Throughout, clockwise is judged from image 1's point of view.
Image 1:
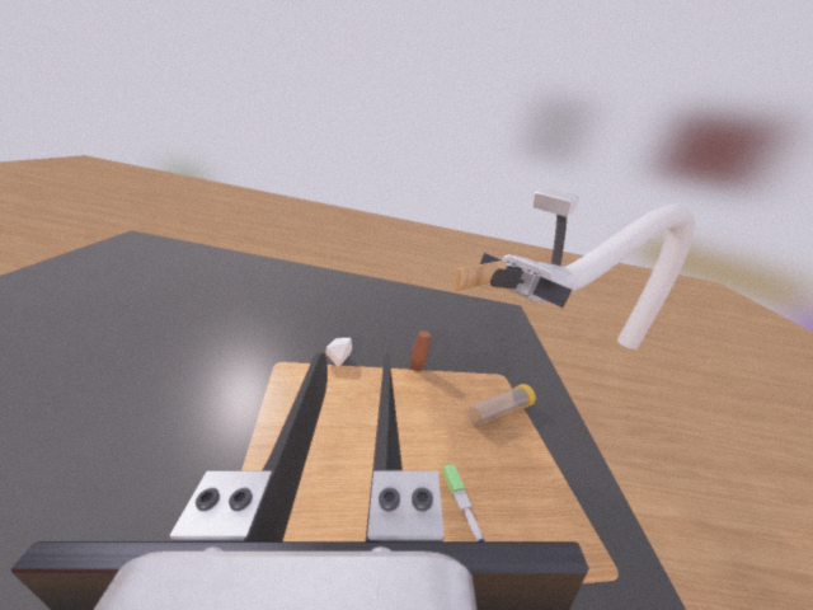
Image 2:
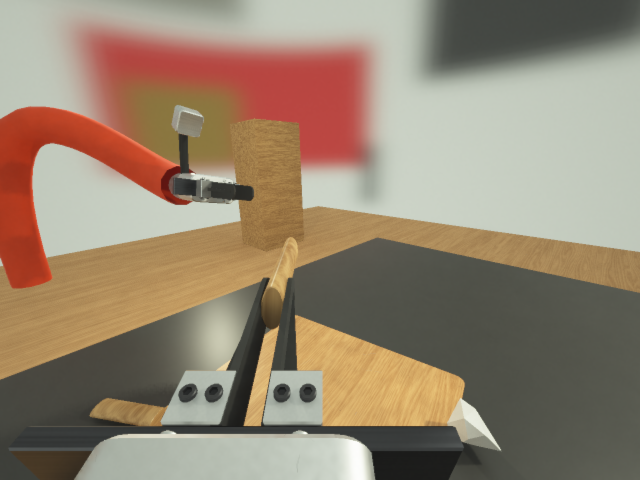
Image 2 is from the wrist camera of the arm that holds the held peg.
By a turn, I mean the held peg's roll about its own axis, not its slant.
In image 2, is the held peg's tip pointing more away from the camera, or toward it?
away
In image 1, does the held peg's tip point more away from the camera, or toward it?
toward
